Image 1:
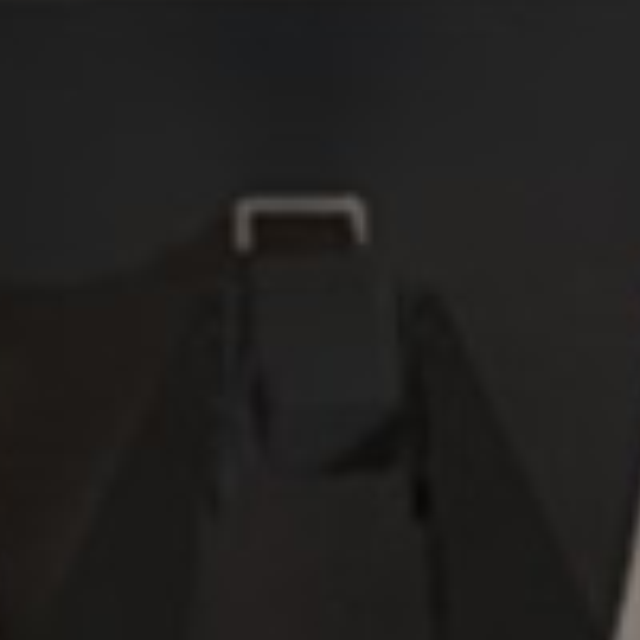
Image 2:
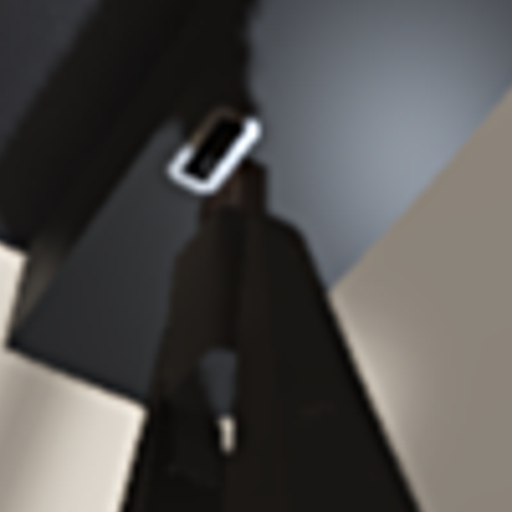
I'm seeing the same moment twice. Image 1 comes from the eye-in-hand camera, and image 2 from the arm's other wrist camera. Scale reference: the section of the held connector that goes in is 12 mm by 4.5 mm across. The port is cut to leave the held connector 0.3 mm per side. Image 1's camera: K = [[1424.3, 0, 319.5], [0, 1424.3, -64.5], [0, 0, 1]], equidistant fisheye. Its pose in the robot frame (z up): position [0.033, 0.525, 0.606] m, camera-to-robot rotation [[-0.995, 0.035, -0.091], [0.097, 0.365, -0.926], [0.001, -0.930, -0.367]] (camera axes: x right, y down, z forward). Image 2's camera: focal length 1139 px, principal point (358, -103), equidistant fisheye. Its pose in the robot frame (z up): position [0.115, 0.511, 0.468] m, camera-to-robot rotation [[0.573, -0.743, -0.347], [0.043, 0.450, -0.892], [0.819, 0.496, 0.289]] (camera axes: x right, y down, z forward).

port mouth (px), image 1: (300, 225)
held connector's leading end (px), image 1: (299, 229)
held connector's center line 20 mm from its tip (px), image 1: (317, 337)
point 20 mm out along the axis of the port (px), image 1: (306, 328)
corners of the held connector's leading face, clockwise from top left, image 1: (245, 215), (353, 209), (352, 243), (246, 249)
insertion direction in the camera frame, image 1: [-0.04, -0.37, 0.93]
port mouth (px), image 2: (213, 150)
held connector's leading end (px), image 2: (233, 186)
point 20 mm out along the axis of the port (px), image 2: (208, 243)
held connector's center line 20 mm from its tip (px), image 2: (227, 290)
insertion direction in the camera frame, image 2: [-0.07, -0.41, 0.91]
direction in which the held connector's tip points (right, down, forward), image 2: [-0.04, -0.45, 0.89]
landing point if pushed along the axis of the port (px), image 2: (234, 159)
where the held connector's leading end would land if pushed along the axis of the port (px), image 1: (298, 200)
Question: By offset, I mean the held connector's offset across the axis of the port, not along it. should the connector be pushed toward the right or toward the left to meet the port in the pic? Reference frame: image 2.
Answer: toward the left
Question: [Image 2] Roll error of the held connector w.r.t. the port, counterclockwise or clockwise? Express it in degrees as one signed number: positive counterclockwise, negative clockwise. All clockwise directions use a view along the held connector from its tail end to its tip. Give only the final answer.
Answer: 0
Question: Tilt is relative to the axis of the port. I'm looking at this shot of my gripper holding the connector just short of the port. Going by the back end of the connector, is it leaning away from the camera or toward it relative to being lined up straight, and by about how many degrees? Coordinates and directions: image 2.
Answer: Away from the camera, 3°
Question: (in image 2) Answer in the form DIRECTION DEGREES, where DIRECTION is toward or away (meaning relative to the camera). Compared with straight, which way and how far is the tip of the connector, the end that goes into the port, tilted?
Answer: toward 3
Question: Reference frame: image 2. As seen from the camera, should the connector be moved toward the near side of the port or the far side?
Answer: near
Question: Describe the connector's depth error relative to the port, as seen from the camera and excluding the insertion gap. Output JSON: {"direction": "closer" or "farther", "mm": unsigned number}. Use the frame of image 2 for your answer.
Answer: {"direction": "farther", "mm": 1.5}
